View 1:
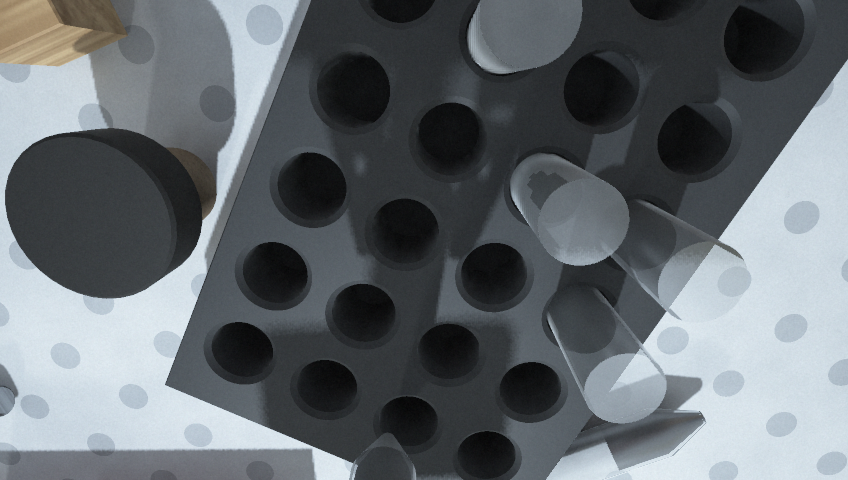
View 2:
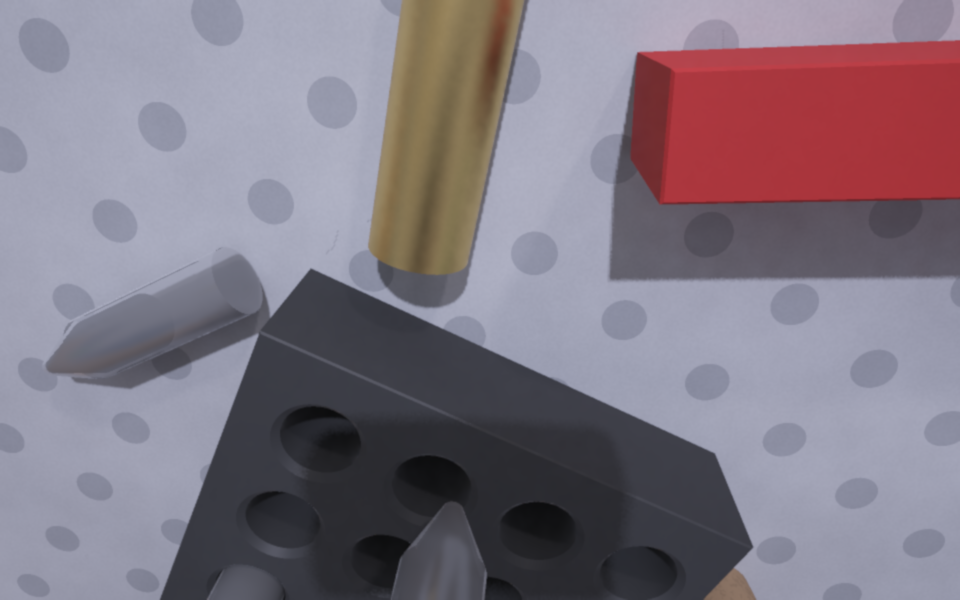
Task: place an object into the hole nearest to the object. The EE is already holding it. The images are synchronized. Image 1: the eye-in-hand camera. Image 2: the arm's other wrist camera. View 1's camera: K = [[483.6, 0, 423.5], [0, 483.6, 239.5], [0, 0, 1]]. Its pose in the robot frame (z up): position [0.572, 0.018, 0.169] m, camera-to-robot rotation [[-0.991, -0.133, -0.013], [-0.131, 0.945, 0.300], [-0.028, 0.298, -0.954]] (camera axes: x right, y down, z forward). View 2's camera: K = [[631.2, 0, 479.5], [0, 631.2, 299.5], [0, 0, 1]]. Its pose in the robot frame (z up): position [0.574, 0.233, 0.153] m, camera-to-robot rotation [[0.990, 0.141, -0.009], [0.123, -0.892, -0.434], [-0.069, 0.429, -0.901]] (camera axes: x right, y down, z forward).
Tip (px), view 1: (387, 439)
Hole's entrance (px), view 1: (408, 425)
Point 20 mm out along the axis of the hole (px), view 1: (403, 471)
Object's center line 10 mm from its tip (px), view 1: (385, 460)
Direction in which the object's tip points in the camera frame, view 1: [0.00, -0.21, 0.98]
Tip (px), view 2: (453, 508)
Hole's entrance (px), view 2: (430, 492)
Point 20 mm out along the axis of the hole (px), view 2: (417, 557)
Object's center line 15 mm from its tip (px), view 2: (443, 564)
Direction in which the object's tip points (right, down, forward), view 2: [0.09, -0.51, 0.86]
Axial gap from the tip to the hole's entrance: 5.9 mm
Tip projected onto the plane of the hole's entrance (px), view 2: (455, 490)
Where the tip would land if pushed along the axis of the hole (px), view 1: (389, 426)
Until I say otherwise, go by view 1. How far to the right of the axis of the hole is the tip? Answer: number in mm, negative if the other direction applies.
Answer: -6.0
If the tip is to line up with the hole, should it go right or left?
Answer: Right
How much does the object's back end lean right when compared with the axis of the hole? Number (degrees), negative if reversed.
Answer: 1
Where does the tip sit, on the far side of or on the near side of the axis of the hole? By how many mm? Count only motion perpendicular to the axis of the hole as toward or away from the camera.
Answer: 1.4 mm to the far side
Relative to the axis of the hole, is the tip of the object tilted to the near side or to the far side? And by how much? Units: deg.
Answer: 5° to the far side
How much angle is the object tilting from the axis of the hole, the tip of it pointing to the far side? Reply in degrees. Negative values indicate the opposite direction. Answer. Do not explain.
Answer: 5
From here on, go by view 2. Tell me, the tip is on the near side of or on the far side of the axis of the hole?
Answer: Near side
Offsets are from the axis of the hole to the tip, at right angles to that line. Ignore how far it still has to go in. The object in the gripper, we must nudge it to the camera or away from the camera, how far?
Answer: Away from the camera, 1.7 mm.
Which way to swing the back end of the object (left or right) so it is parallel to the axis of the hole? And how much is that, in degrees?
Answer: 1° right
